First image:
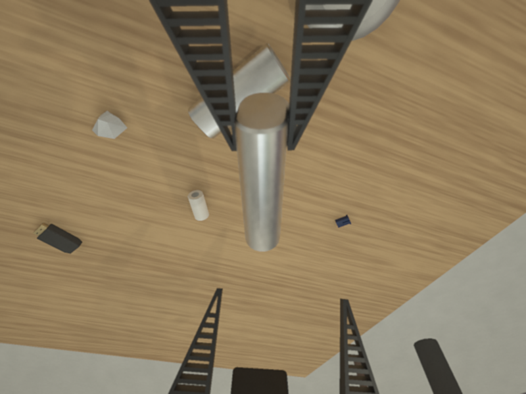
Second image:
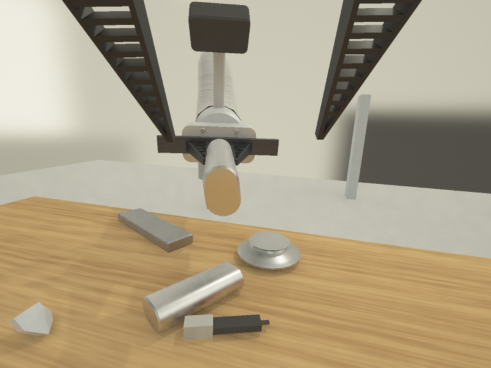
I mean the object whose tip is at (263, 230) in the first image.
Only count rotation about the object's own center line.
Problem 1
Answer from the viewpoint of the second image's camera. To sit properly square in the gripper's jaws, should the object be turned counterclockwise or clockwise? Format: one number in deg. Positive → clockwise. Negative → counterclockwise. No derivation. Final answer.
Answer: +8
